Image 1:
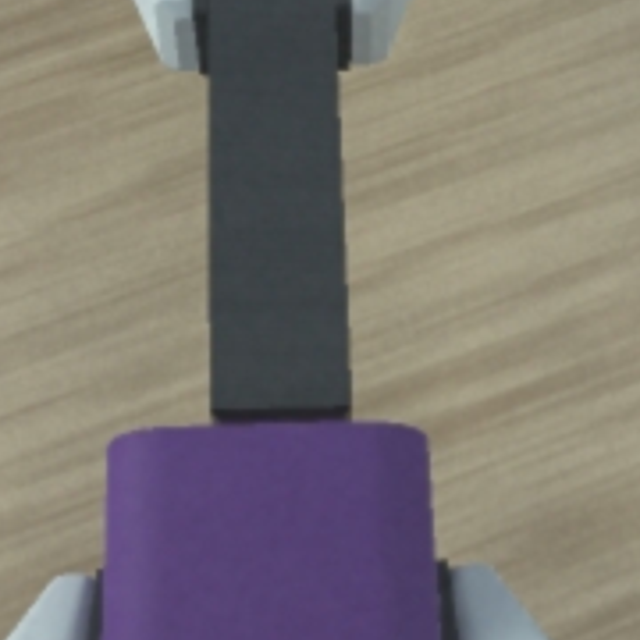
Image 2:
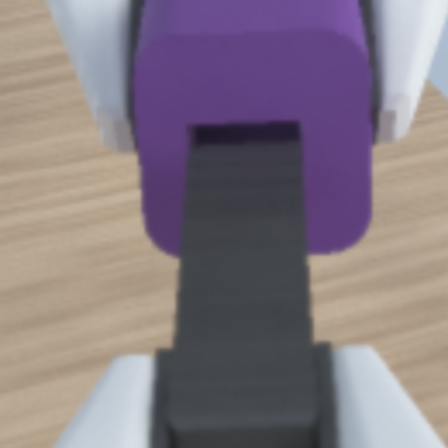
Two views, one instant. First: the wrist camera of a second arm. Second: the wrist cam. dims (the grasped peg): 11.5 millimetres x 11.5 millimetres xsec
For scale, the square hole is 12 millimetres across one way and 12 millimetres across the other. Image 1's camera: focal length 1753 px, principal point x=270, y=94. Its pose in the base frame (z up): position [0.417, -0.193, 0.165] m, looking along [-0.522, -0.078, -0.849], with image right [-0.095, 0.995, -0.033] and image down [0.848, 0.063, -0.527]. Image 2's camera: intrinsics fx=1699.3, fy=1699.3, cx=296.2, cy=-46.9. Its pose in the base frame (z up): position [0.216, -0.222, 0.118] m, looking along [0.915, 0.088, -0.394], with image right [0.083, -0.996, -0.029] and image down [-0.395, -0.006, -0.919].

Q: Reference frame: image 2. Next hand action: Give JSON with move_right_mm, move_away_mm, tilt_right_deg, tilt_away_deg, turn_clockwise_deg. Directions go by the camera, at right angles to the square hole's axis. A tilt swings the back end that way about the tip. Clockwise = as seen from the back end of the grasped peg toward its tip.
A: {"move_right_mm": 0.0, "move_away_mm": 0.0, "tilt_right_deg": 0, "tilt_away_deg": 0, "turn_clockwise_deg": 0}
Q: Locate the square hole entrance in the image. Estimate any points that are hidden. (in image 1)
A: x=283, y=483
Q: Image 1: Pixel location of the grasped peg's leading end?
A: x=282, y=437
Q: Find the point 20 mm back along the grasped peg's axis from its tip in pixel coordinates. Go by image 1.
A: x=277, y=215
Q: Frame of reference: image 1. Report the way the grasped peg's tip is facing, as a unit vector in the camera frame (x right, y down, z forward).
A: [0.02, 0.88, -0.47]
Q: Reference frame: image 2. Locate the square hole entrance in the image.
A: x=246, y=174
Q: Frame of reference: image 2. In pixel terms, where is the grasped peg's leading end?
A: x=246, y=191
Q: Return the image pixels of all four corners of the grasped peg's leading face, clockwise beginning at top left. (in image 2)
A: x=195, y=149, x=294, y=145, x=297, y=233, x=200, y=237
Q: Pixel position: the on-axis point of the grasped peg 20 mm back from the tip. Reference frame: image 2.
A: x=246, y=292
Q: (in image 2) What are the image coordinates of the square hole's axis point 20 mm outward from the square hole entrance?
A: x=246, y=271
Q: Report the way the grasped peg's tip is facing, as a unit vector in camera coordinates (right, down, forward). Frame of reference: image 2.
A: [-0.03, -0.33, 0.94]
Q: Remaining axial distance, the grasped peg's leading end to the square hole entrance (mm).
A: 4 mm
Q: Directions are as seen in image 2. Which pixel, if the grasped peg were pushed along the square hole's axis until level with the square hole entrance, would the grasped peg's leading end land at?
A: x=246, y=174
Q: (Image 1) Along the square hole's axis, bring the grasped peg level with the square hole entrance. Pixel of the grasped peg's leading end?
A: x=283, y=483
